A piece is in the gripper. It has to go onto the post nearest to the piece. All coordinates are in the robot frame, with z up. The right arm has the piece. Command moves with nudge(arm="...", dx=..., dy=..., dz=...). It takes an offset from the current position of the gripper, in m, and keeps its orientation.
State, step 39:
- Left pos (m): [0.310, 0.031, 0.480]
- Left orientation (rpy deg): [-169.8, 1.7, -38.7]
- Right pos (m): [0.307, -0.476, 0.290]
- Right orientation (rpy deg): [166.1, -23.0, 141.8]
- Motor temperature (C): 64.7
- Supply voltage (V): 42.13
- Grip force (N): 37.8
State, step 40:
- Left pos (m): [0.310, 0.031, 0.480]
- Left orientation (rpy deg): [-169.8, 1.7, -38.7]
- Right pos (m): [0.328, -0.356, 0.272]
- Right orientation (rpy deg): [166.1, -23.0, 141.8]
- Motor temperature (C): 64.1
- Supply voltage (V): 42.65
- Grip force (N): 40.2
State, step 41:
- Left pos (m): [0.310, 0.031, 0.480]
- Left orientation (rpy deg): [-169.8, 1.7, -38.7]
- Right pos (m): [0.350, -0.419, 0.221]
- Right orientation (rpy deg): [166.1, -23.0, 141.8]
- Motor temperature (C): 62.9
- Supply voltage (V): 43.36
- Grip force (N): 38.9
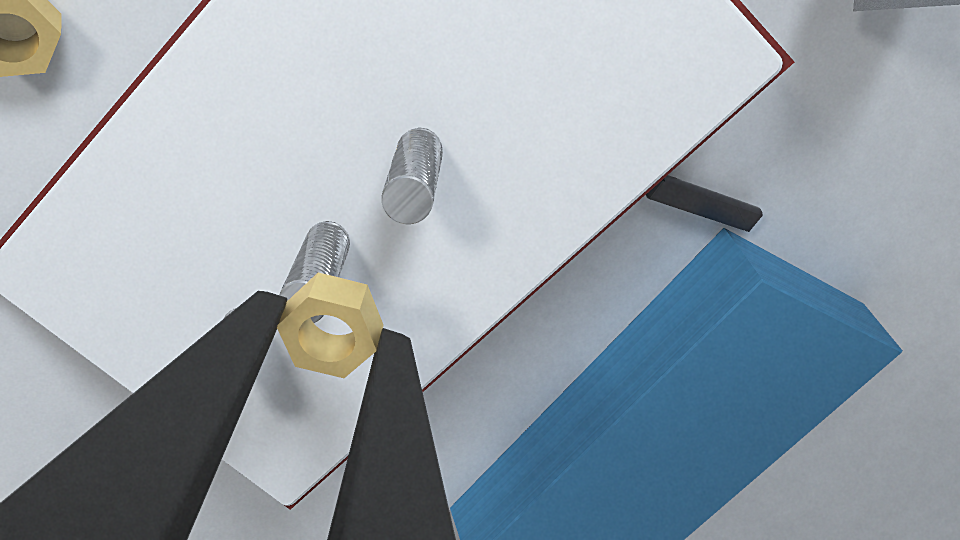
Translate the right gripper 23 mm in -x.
nudge(arm="right", dx=-0.023, dy=0.000, dz=0.000)
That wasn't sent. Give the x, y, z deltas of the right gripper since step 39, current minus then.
[0.043, 0.057, -0.069]
